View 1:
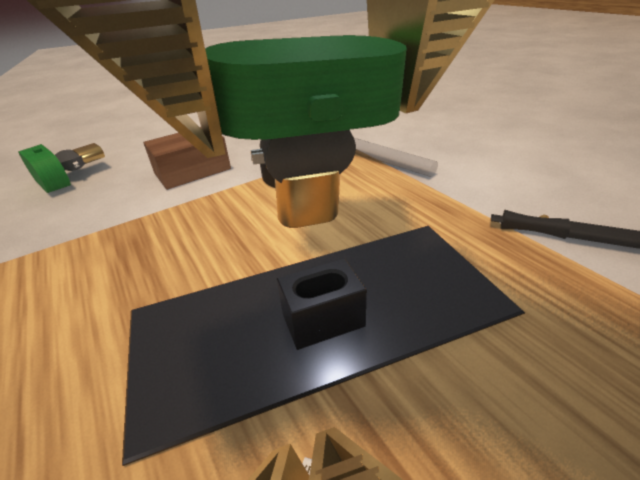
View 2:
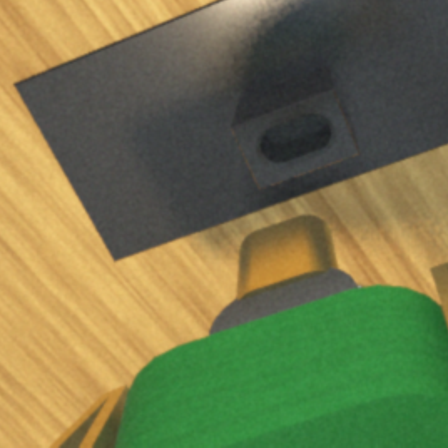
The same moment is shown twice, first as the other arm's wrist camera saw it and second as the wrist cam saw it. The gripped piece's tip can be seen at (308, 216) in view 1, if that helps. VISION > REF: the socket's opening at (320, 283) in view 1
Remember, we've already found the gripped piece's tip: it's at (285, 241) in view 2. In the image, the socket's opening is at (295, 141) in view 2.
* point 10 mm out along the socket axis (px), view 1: (318, 260)
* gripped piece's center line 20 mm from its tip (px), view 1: (307, 147)
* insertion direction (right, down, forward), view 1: [0.06, 0.80, 0.60]
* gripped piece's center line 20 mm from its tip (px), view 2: (291, 333)
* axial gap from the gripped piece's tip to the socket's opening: 29.8 mm
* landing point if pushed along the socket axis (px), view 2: (288, 161)
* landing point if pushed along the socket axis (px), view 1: (315, 294)
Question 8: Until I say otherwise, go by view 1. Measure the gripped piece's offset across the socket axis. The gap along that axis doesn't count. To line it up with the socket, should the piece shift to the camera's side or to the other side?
the other side
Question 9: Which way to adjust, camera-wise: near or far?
Far.
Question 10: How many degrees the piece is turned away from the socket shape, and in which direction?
3° clockwise
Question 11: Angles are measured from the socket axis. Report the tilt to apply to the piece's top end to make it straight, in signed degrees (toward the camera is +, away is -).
-2°
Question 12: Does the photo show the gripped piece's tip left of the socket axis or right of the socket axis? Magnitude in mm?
2.0 mm left
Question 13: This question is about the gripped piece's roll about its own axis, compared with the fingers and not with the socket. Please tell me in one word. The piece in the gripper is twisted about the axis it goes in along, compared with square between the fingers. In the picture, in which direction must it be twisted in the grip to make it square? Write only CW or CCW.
CCW
